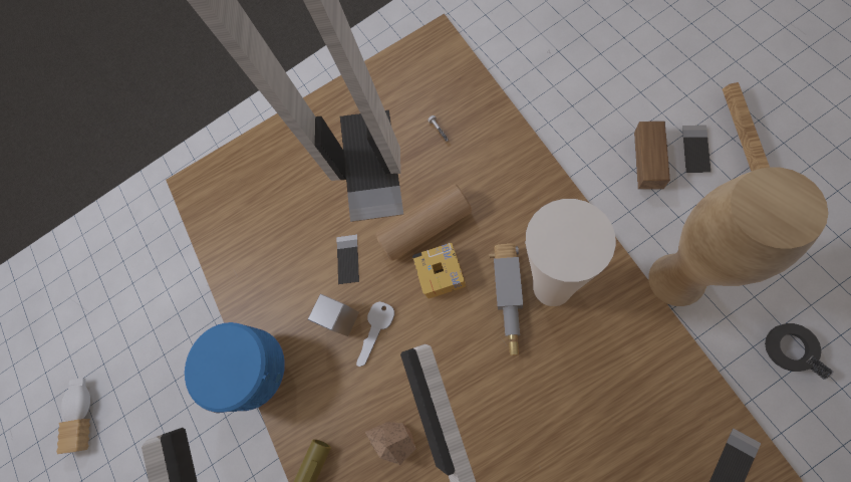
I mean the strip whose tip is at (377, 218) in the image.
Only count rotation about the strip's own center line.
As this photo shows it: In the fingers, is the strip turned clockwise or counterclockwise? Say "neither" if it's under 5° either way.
clockwise
